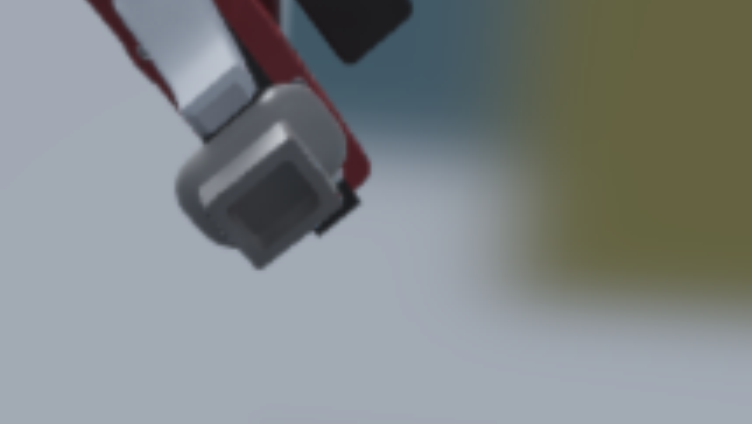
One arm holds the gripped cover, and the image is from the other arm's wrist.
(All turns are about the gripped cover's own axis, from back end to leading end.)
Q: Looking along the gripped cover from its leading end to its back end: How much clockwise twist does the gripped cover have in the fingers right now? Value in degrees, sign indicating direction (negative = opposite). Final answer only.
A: -0.7
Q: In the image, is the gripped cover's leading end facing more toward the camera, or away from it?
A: Toward
